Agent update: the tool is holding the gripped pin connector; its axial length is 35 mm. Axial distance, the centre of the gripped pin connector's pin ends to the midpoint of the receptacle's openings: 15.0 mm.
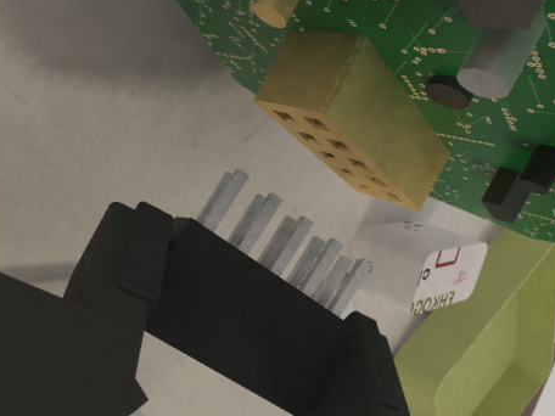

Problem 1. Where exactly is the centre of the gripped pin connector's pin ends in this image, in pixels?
[299, 219]

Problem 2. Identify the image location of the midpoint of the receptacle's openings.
[343, 160]

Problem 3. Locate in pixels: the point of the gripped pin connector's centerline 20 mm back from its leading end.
[247, 301]

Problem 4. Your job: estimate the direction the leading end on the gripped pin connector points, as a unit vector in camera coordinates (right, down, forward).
[0.53, -0.85, 0.02]

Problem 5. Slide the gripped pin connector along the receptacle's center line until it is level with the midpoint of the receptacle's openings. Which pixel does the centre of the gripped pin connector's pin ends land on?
[333, 153]

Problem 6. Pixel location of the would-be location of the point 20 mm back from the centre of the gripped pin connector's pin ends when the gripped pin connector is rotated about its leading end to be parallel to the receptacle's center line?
[254, 304]

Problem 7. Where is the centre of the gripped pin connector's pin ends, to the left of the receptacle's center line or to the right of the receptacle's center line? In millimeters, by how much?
2.5 mm left

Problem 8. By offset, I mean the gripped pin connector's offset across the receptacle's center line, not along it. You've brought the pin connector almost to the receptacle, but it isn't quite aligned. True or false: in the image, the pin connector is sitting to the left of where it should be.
True

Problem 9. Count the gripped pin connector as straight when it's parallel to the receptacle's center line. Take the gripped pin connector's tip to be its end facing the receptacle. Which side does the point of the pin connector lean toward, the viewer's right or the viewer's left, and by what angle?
The viewer's right, 4°

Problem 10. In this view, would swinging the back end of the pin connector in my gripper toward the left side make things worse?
Yes

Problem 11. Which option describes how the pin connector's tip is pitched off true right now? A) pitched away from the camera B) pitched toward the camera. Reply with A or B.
A

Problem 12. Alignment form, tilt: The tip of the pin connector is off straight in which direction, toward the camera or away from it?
The tip is off straight by 6° away from the camera.

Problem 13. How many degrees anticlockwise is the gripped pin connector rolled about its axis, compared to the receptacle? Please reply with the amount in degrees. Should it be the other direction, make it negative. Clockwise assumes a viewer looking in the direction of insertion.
28

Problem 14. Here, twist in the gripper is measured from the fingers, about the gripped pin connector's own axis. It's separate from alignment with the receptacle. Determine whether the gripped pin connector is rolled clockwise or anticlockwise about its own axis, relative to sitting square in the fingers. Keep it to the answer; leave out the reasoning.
anticlockwise
